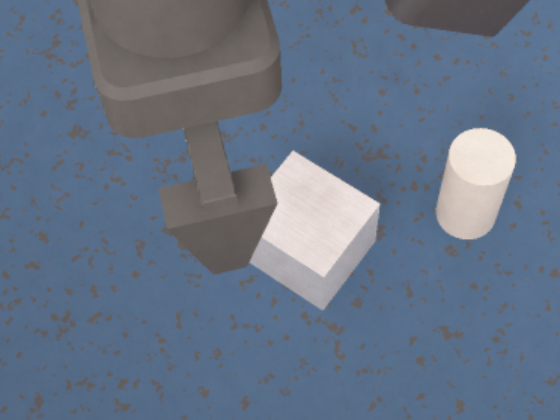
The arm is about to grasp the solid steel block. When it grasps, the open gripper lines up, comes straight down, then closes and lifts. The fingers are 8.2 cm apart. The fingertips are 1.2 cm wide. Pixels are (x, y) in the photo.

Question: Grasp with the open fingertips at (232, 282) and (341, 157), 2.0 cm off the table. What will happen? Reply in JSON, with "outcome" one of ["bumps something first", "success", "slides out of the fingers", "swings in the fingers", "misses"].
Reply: {"outcome": "success"}
